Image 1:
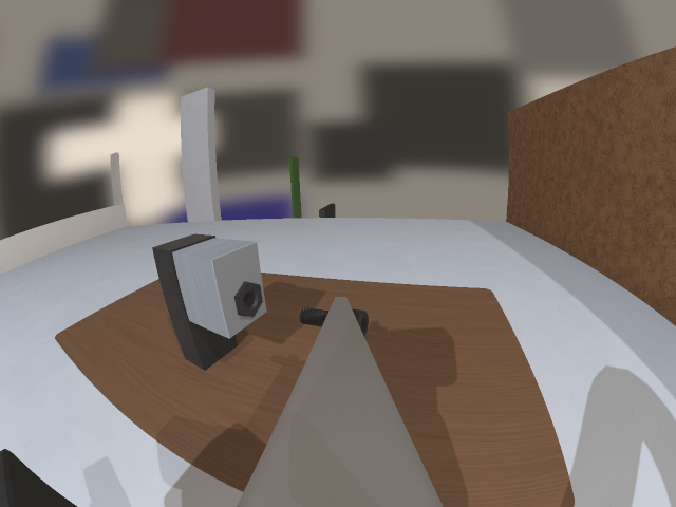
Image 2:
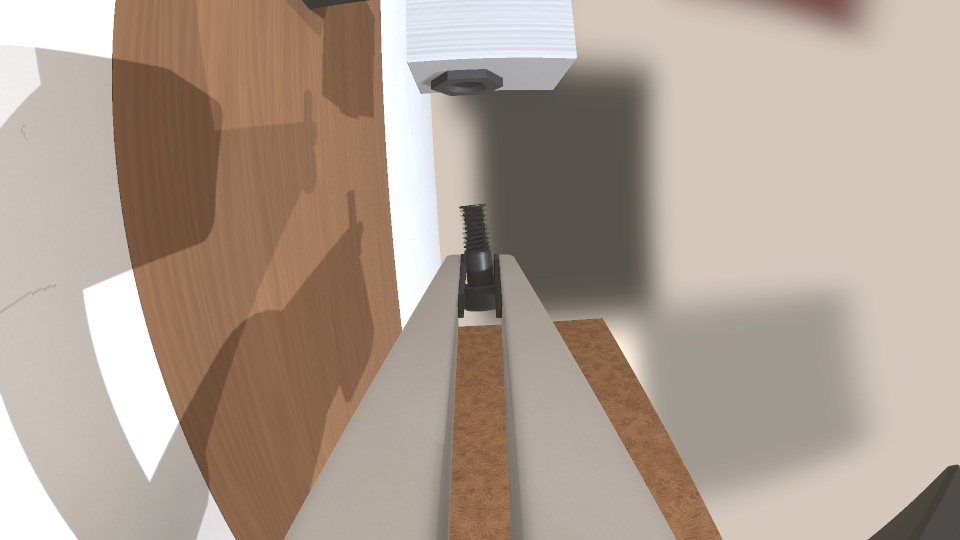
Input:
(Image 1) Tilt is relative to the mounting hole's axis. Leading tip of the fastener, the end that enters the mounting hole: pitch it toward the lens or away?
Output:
Toward the lens
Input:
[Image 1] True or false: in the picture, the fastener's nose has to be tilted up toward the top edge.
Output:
True
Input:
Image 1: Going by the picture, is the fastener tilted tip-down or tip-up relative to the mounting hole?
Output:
tip-down
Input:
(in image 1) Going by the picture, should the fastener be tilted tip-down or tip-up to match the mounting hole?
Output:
tip-up
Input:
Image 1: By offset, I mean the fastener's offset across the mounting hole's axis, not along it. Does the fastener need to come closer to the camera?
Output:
No.
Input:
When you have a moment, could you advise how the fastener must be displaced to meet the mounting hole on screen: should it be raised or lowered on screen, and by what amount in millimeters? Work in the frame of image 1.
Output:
Raised, 1.4 mm
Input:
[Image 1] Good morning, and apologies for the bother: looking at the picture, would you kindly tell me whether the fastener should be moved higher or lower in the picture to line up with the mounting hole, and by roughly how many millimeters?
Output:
Higher, by 1.4 mm
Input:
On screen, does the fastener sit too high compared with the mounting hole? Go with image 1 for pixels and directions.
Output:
No
